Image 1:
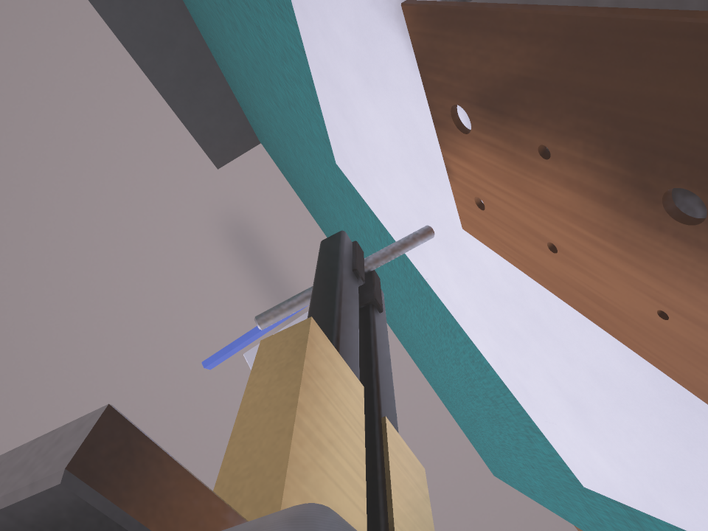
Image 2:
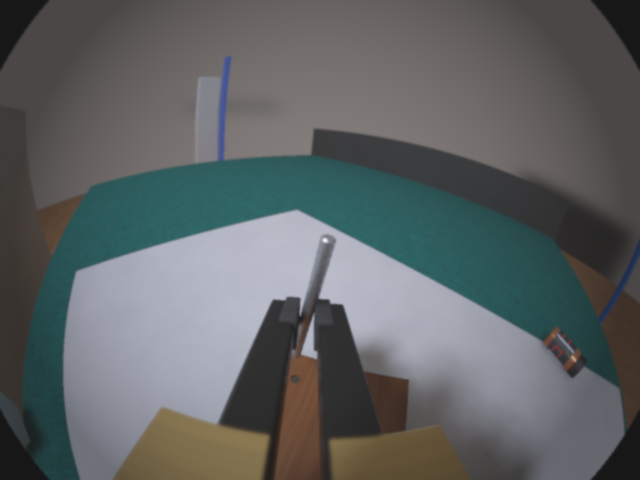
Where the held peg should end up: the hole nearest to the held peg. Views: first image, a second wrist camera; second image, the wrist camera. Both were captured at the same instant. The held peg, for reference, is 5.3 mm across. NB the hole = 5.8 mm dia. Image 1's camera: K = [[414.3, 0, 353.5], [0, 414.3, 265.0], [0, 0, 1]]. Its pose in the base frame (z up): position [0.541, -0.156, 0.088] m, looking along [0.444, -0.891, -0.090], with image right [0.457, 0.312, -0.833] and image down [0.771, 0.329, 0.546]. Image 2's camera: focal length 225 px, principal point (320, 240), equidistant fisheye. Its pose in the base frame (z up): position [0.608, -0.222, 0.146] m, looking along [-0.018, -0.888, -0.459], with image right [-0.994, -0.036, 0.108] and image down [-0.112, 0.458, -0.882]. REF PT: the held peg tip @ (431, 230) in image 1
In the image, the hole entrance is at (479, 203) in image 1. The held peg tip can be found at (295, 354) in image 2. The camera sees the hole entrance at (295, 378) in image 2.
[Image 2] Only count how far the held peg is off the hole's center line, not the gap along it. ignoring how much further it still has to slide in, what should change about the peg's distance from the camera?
make it closer
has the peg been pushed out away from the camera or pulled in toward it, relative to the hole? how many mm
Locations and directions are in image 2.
pushed out away from the camera, 5.1 mm
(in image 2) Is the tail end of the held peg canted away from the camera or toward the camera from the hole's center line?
Toward
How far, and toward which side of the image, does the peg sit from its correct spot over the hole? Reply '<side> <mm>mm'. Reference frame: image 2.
left 0.9mm
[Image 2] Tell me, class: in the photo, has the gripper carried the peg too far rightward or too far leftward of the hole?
It has carried it too far leftward.
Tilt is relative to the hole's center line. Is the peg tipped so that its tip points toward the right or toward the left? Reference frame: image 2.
Its tip points toward the left.
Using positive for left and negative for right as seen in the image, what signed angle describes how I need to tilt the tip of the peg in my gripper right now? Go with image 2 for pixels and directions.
-6°
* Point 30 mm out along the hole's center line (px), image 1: (412, 248)
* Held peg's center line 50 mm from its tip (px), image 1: (312, 294)
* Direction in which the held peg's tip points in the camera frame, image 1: [0.87, -0.46, 0.16]
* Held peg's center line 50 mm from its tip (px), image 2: (315, 286)
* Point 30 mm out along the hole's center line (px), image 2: (297, 351)
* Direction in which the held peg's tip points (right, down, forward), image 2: [-0.22, 0.85, 0.48]
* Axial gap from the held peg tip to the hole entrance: 19.1 mm
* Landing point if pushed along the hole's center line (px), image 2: (294, 371)
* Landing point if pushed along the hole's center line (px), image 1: (472, 203)
